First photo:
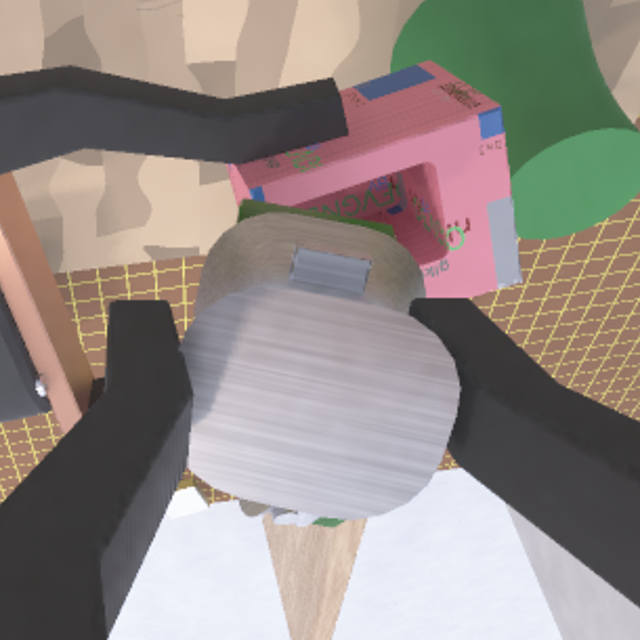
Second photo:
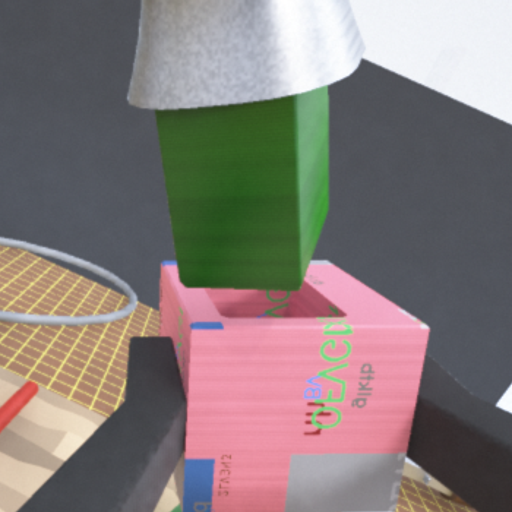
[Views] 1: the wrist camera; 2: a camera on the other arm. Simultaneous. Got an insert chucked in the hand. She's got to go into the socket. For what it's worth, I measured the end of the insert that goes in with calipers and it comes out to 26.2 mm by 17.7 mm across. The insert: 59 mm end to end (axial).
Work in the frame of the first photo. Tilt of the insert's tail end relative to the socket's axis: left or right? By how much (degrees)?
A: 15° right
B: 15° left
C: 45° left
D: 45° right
B
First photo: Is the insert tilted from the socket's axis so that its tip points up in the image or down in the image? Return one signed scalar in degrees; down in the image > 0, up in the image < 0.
7
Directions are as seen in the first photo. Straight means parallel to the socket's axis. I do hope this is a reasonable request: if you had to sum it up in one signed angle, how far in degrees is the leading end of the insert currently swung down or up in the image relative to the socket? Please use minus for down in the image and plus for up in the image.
-7°
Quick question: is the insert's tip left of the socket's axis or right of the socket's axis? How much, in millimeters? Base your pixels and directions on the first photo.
14.5 mm left
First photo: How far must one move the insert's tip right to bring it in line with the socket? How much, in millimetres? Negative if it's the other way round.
14.5
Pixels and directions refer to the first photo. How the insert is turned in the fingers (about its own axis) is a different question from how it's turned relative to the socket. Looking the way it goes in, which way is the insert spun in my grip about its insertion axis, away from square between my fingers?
Clockwise
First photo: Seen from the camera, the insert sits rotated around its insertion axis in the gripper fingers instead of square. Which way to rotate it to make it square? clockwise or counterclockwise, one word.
counterclockwise
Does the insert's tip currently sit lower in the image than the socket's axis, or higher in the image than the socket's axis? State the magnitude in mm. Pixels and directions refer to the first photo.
0.6 mm higher
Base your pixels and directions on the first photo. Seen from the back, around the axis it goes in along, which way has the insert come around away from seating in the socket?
Clockwise
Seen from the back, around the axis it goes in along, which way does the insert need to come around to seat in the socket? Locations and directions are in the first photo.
Counterclockwise
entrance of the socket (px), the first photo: (365, 233)
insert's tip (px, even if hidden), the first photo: (305, 256)
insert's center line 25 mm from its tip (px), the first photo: (305, 306)
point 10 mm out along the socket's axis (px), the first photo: (383, 256)
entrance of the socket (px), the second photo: (264, 293)
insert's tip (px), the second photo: (258, 250)
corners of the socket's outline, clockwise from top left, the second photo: (195, 274), (296, 274), (351, 317), (222, 318)
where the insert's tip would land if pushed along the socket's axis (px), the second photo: (252, 316)
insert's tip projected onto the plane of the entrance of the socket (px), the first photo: (290, 232)
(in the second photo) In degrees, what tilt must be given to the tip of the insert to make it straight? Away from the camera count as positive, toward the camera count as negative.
-15°
